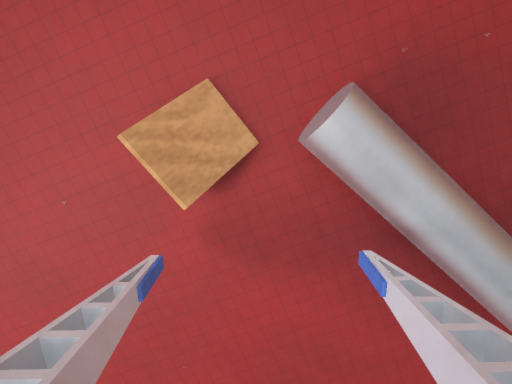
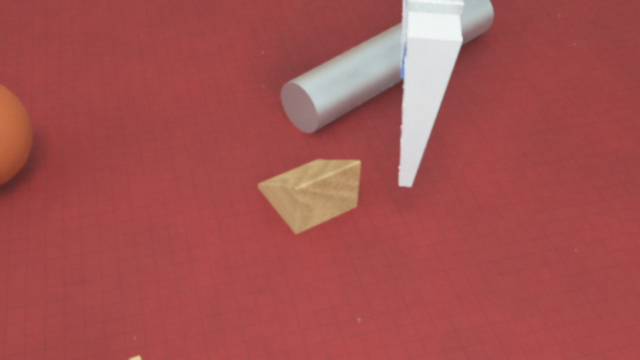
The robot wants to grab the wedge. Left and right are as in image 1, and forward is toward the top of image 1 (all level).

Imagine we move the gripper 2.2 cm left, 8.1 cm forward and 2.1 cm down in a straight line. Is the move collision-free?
No
